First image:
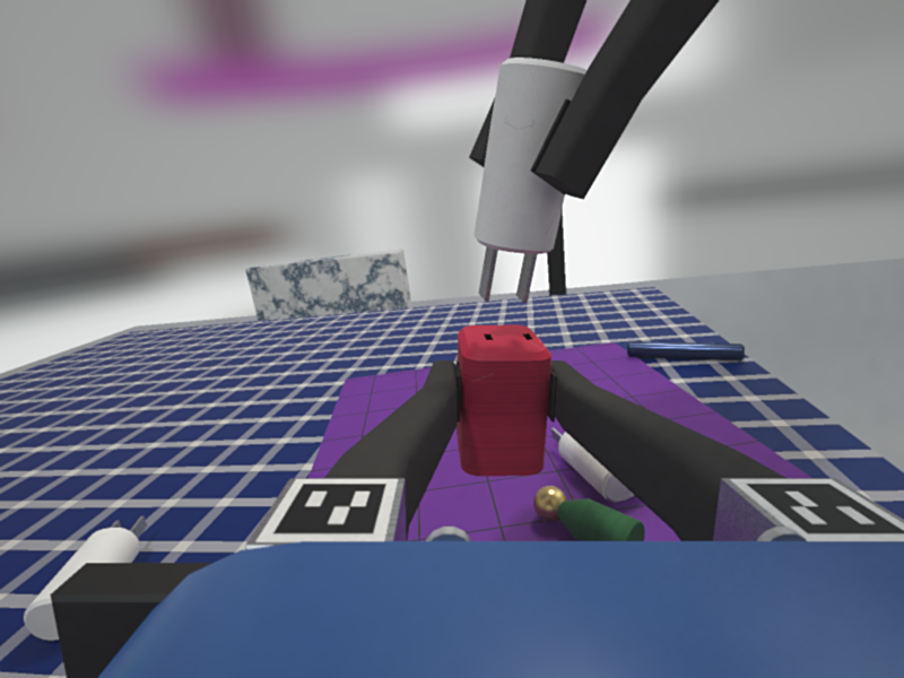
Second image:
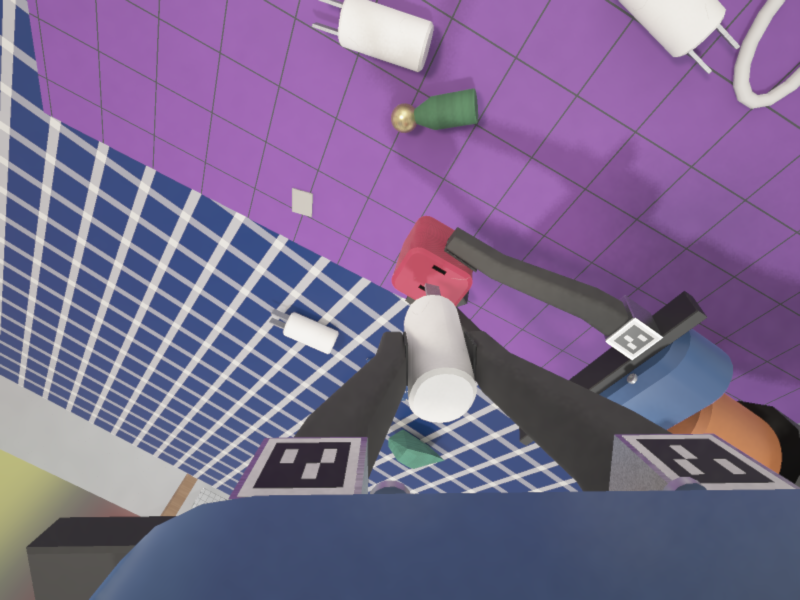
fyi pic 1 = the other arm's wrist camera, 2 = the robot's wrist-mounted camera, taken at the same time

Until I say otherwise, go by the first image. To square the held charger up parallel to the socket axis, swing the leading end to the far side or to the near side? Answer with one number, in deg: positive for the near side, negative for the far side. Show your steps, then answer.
If it were straight, the held charger would be seen about 78° from end-on
It's seen about 72° from end-on
Its rear end leans 78 - 72 = 6° to the near side, so its leading end points to the far side
=> +6

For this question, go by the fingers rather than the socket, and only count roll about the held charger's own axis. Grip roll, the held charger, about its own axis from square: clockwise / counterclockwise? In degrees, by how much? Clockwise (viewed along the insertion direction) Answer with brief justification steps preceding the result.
Across its leading end, its midline runs from [481, 297] to [523, 299]
Square in the fingers, that would run from [484, 300] to [520, 297]
So it's rolled about 16° clockwise
=> clockwise, 16 degrees

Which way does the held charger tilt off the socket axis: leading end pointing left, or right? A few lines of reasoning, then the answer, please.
Leading end at [502, 298]
50 mm back along its center line: [535, 124]
If it were straight, that would be at [509, 124]
The difference has a component of 26.2 px right
At about 3.67 px/mm, that's 26.2 / 3.67 = 7.1 mm
Its rear end leans asin(7.1 / 50) = 8° that way, so its leading end points left
=> left

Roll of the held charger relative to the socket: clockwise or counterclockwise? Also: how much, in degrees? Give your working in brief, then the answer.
Across its leading end, its midline runs from [481, 297] to [523, 299]
Matched to the socket, that would run from [480, 296] to [524, 301]
So it's rolled about 12° counterclockwise
=> counterclockwise, 12 degrees

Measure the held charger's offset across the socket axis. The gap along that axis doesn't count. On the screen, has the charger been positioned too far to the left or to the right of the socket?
It has been positioned too far to the left.
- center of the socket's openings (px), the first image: [508, 336]
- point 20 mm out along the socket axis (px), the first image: [510, 274]
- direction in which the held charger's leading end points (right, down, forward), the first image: [-0.13, 0.90, 0.41]
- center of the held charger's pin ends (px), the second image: [427, 297]
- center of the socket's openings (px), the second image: [432, 279]
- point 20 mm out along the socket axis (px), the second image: [428, 303]
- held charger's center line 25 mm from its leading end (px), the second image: [432, 329]
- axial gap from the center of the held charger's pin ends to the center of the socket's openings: 12.4 mm
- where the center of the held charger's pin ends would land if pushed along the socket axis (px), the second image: [429, 283]
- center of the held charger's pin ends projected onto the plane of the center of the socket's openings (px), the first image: [501, 336]
